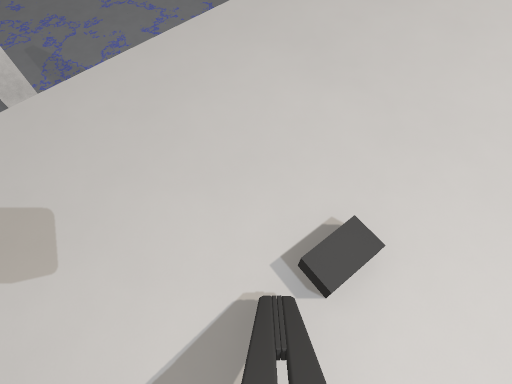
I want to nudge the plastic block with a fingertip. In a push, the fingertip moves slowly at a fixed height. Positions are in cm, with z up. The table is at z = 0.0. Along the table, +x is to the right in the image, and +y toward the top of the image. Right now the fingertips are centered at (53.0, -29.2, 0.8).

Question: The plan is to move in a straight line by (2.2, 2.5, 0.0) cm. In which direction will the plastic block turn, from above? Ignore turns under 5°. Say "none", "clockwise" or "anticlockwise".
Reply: clockwise

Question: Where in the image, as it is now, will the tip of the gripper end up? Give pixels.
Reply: (318, 248)
